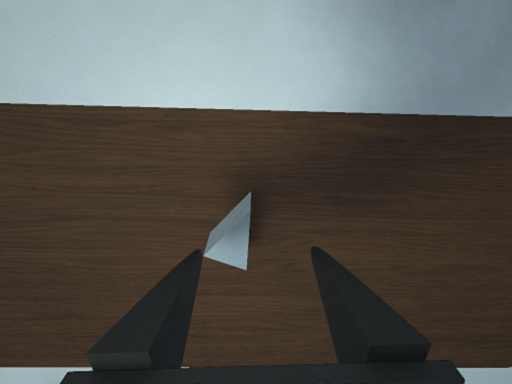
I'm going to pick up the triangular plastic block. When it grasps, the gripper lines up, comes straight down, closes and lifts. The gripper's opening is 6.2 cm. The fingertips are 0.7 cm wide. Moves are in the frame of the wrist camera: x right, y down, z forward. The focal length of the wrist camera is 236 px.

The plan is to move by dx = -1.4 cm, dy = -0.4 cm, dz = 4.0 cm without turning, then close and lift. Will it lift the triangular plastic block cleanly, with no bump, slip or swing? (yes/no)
yes

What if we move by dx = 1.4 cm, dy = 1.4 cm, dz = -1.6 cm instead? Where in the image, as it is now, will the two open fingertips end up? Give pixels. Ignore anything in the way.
[223, 290] and [345, 286]

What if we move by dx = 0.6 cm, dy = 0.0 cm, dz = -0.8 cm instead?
[210, 257] and [325, 254]

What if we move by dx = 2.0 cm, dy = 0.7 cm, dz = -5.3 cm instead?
[223, 312] and [402, 307]

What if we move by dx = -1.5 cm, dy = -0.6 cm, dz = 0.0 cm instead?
[176, 243] and [284, 240]
